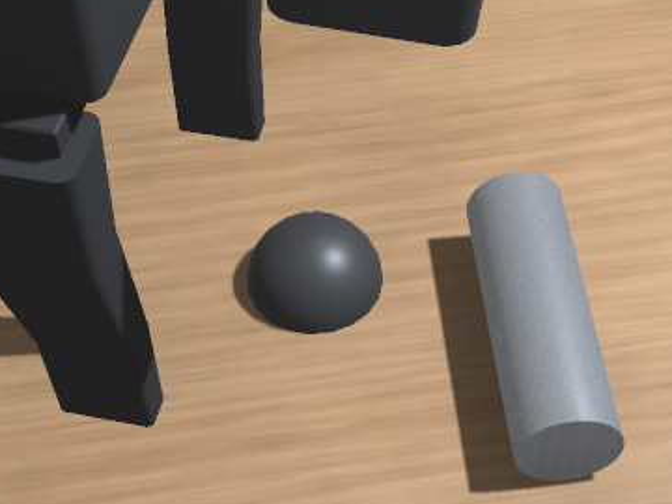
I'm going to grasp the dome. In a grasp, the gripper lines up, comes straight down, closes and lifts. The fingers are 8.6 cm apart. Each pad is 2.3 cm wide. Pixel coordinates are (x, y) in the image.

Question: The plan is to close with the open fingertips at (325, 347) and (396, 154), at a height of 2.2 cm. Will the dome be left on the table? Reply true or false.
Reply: true
